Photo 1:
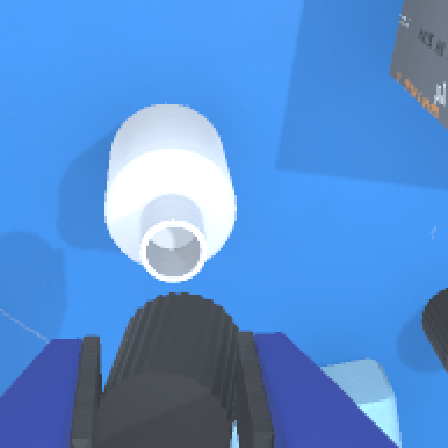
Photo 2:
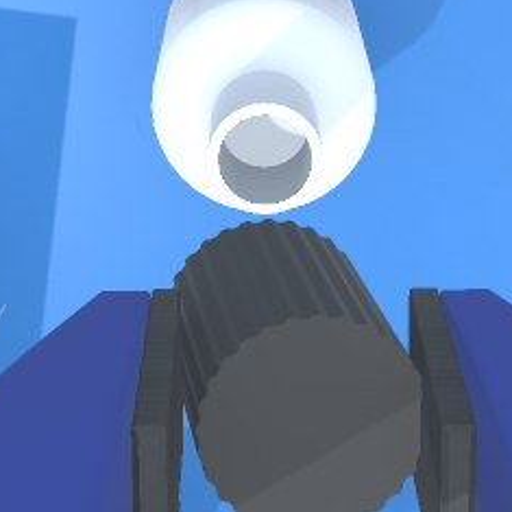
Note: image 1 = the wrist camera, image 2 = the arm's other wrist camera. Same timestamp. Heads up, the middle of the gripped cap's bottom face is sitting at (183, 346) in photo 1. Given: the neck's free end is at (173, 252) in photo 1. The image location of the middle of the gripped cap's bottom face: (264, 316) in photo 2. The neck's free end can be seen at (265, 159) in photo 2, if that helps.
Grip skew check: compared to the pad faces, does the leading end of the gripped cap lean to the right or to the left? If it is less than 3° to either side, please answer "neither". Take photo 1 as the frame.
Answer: right

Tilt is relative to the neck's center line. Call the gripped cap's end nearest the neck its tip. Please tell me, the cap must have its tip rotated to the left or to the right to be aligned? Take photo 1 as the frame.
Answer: To the left.

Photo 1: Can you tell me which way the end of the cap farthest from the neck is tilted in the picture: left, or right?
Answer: Left

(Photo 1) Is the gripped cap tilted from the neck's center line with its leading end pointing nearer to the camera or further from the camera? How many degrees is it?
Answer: 0°
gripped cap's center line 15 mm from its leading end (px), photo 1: (169, 402)
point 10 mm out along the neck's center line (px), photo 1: (175, 274)
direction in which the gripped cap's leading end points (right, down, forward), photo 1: [0.08, -0.34, 0.94]
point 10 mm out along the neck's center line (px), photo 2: (266, 189)
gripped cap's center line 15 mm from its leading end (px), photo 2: (296, 388)
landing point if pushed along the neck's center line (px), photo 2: (262, 175)
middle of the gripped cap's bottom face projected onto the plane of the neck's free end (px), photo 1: (175, 243)
